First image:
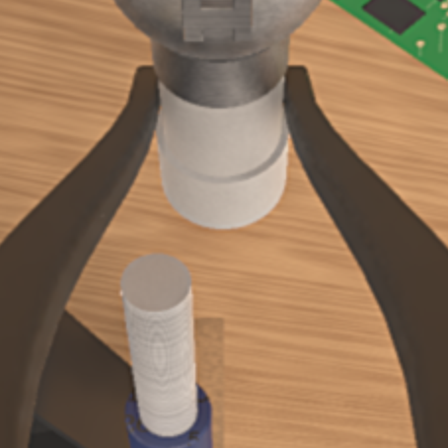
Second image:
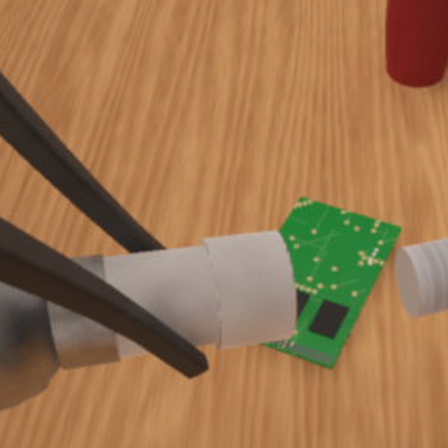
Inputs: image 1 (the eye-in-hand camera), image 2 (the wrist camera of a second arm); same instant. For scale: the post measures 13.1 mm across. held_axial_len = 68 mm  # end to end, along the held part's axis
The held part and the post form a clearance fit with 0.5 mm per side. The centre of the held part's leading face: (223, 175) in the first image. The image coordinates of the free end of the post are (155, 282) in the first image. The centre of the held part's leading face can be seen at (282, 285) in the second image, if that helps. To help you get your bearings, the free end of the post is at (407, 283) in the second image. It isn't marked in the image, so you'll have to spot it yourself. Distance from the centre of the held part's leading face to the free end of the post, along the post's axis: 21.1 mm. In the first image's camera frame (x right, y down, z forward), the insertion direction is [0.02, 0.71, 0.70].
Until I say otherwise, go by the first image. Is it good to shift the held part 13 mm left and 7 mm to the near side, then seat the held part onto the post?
Not yet. Tilt the held part's tail end 7° to the far side, pivoting on its leading end. Then make that move, and guide it straight on.
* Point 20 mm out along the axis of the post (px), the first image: (149, 216)
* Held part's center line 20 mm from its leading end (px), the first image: (222, 106)
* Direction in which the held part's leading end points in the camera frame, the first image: [0.03, 0.62, 0.79]
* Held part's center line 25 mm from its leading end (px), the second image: (155, 302)
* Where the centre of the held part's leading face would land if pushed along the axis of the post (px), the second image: (382, 263)
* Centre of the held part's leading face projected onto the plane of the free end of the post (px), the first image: (223, 247)
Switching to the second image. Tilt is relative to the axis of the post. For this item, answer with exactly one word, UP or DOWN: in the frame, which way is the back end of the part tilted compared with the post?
UP
